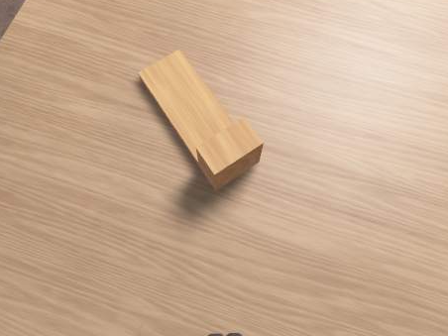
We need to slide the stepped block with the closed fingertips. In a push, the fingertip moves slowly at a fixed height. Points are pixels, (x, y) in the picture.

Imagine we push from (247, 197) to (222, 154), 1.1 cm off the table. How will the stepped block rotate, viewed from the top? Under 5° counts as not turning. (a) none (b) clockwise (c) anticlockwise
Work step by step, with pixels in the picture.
In the picture, it goes mostly up.
The center of mass is at (210, 130).
The push's line passes through the center of mass.
Pushing up, through the center of mass, slides it with almost no turn.
Answer: a
